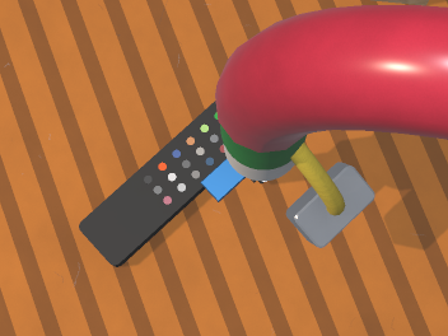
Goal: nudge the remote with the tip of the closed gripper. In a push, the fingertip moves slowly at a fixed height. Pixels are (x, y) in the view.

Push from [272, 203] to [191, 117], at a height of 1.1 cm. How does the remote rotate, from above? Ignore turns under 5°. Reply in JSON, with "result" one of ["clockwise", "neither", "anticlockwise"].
{"result": "anticlockwise"}
